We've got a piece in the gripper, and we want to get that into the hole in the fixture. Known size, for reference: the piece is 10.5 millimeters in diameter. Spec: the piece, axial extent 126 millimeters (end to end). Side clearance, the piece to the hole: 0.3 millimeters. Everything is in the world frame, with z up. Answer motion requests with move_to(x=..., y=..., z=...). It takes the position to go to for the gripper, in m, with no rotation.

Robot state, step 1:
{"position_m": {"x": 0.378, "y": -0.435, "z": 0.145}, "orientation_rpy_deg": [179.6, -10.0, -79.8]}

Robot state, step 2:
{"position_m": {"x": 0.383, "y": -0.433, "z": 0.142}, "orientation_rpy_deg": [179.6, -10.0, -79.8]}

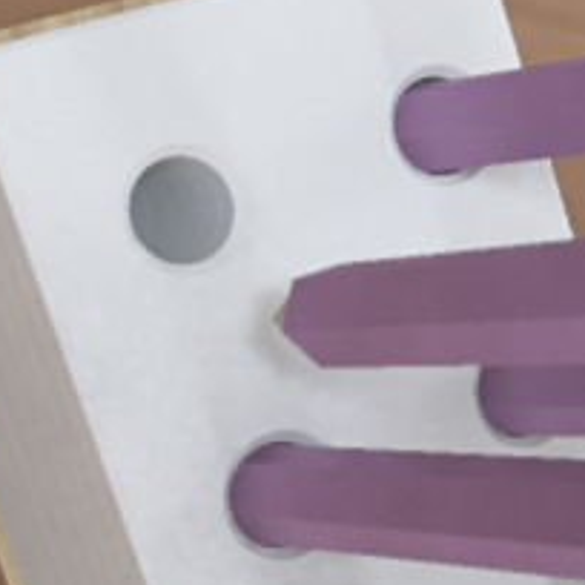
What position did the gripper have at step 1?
{"x": 0.378, "y": -0.435, "z": 0.145}
